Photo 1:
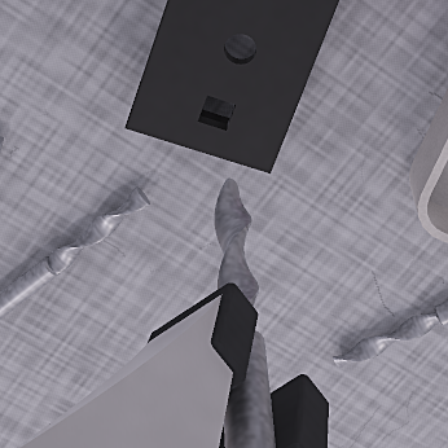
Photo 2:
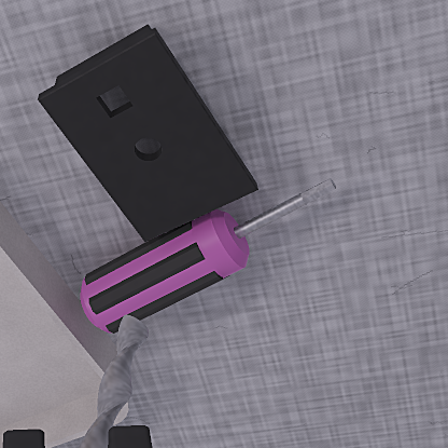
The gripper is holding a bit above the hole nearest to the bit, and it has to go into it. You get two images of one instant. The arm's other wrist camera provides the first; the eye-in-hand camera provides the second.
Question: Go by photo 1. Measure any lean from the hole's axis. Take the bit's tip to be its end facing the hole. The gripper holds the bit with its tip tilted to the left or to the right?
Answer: The tip is tilted to the left.
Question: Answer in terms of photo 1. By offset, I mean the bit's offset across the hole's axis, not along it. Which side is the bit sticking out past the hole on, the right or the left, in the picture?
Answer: right
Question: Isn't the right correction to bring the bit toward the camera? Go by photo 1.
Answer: Yes
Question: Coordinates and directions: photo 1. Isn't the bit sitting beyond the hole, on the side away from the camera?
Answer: Yes
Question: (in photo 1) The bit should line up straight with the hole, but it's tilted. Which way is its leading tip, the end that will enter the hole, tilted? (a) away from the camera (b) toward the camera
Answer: b
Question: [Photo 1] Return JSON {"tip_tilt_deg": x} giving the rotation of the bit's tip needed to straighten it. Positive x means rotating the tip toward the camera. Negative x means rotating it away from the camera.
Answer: {"tip_tilt_deg": -9}
